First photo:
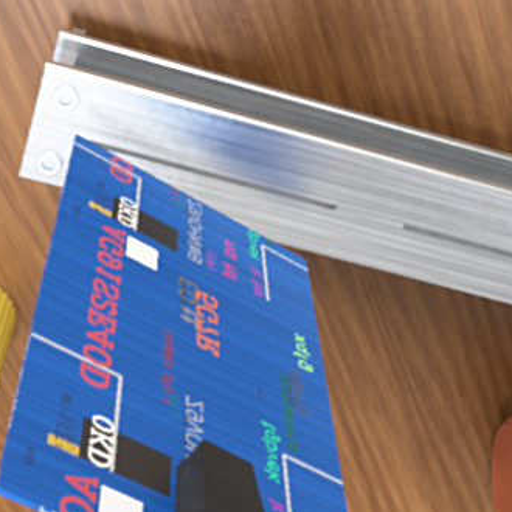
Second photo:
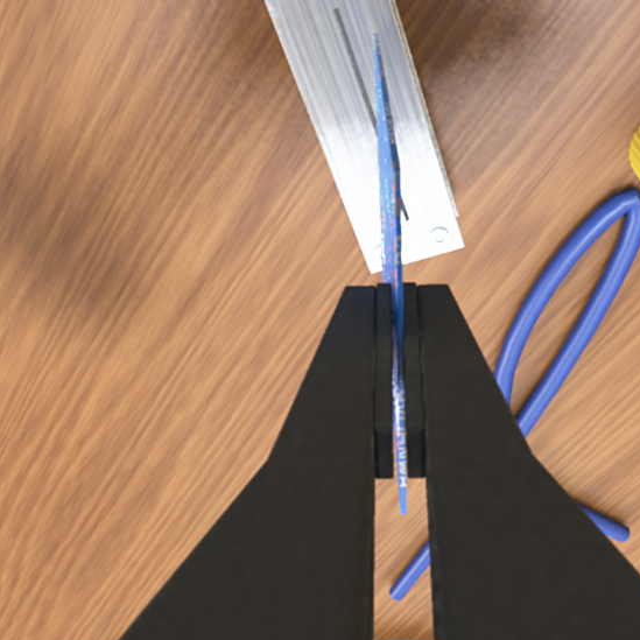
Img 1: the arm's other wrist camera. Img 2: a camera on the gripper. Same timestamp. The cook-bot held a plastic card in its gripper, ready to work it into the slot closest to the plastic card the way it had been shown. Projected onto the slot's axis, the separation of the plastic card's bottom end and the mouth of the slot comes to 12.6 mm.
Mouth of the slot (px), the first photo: (213, 175)
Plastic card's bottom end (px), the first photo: (194, 199)
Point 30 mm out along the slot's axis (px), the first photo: (213, 251)
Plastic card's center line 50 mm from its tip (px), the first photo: (193, 373)
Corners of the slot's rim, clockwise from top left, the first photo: (93, 140), (332, 204), (330, 209), (91, 146)
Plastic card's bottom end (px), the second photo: (379, 157)
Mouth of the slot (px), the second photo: (374, 123)
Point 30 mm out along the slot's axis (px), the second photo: (372, 171)
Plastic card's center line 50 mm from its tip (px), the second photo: (389, 250)
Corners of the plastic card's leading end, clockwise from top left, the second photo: (373, 40), (378, 40), (384, 258), (381, 258)
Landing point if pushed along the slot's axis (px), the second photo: (380, 138)
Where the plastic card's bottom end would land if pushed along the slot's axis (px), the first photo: (195, 170)

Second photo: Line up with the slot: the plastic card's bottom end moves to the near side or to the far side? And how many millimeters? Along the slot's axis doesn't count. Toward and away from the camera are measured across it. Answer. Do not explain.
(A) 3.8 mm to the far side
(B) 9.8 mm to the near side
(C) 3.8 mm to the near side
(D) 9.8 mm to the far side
C

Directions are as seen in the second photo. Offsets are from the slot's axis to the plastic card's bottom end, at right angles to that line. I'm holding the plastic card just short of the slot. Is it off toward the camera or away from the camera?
It's off away from the camera.

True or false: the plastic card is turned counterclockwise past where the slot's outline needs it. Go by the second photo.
False

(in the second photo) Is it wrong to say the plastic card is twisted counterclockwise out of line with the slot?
Yes

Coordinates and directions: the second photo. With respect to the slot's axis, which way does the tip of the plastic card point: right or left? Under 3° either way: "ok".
ok

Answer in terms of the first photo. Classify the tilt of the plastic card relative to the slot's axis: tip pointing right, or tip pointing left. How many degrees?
Left, 1°

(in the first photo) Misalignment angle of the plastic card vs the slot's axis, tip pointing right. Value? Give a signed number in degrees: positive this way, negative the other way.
-1
